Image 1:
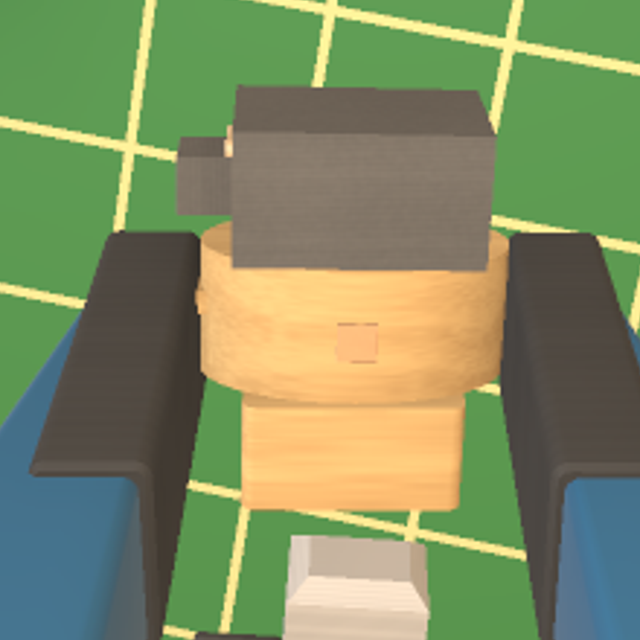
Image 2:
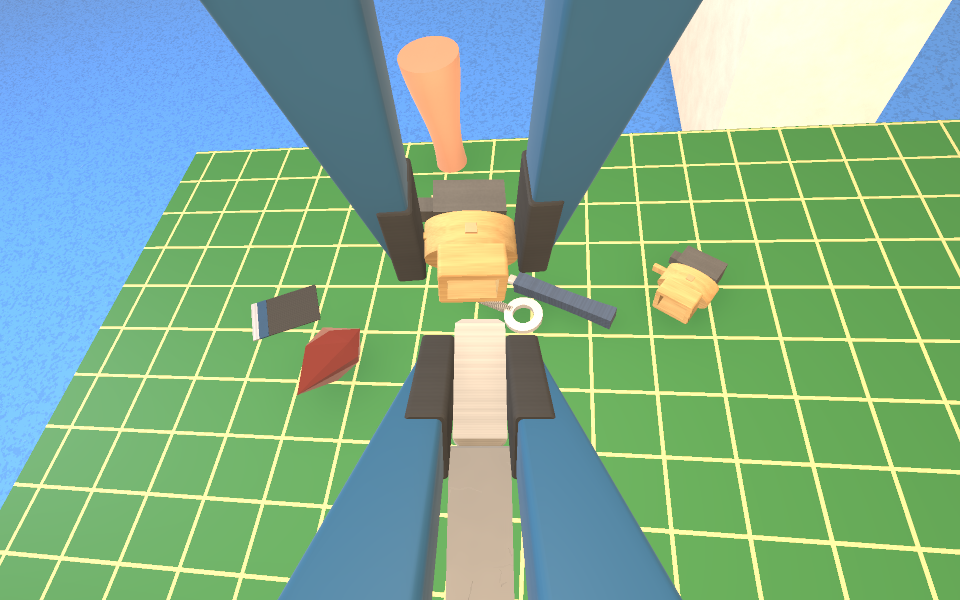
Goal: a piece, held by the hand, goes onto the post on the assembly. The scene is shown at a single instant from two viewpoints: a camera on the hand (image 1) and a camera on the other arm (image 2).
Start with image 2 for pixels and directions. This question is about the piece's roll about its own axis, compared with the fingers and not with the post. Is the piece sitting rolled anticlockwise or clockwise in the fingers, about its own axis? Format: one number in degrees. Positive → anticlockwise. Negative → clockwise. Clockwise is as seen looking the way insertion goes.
3
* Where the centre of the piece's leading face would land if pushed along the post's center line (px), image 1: (338, 551)
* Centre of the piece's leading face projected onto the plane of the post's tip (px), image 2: (472, 323)

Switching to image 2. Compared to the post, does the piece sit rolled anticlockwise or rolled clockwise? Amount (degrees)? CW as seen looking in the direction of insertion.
Anticlockwise, 2°

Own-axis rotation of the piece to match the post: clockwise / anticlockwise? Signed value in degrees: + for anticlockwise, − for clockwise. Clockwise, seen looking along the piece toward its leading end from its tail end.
-2
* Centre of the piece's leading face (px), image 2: (472, 289)
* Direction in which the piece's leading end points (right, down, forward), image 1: [-0.04, 0.95, 0.31]

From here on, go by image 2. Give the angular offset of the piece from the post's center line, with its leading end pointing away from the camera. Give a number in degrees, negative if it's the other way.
-6

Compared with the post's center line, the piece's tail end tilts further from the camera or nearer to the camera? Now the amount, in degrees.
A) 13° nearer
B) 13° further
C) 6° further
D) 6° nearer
C
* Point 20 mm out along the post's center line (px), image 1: (377, 398)
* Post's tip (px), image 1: (360, 558)
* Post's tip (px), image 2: (480, 322)
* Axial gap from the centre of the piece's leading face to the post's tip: 11.1 mm

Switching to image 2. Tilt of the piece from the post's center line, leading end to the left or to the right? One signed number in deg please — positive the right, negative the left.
3

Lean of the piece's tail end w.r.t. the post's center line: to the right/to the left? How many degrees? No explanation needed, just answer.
Left, 3°
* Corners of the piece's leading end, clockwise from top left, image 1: (244, 422), (442, 423), (460, 512), (240, 512)
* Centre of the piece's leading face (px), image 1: (347, 465)
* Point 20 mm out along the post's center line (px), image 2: (480, 262)
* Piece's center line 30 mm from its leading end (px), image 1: (358, 189)
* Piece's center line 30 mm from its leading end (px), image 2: (469, 211)
